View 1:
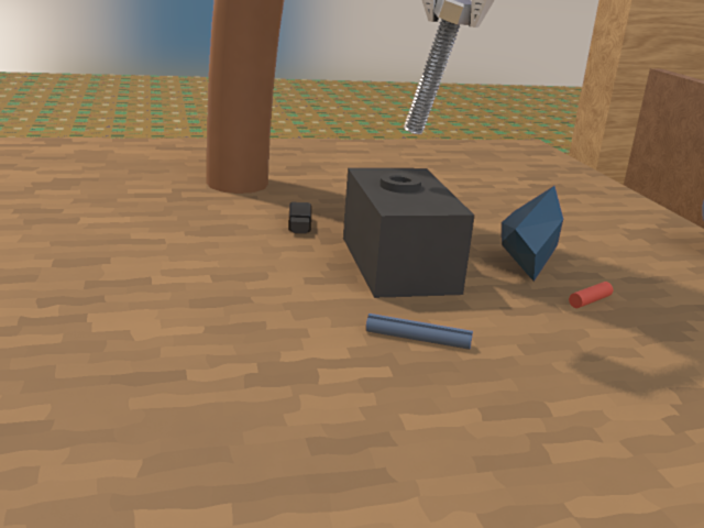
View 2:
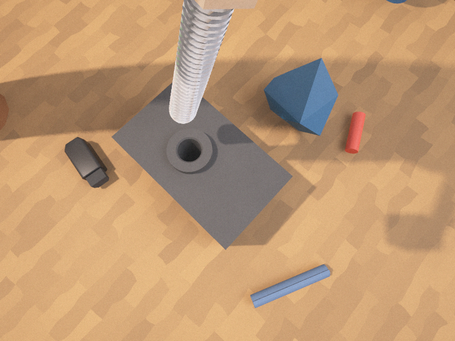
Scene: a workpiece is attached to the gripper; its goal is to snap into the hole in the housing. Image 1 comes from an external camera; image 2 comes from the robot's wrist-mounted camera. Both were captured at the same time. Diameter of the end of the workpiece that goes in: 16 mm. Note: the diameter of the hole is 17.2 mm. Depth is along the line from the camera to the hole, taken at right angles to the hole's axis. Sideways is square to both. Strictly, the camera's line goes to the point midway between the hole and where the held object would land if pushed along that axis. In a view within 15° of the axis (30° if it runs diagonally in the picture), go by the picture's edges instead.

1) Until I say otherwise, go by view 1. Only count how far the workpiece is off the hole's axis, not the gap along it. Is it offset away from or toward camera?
Away
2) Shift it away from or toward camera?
Toward
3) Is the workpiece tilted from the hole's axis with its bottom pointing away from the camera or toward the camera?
Away
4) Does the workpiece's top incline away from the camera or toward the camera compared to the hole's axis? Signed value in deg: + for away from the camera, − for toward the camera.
-8
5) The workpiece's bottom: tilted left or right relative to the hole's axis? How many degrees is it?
Left, 13 deg
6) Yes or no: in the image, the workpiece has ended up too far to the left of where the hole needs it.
No
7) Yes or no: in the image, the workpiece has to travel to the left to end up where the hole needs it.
Yes
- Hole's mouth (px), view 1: (401, 178)
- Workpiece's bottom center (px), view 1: (413, 130)
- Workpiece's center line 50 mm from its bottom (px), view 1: (434, 70)
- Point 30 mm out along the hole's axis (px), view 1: (404, 141)
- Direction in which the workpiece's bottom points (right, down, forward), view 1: [-0.27, 0.81, 0.52]
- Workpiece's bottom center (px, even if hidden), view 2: (182, 111)
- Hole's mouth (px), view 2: (189, 149)
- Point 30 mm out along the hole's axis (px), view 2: (183, 134)
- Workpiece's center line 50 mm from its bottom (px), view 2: (195, 59)
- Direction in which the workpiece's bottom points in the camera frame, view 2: [-0.25, 0.22, 0.94]
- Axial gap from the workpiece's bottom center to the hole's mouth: 37 mm
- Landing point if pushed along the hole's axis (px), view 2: (190, 135)
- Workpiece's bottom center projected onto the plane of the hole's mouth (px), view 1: (408, 175)
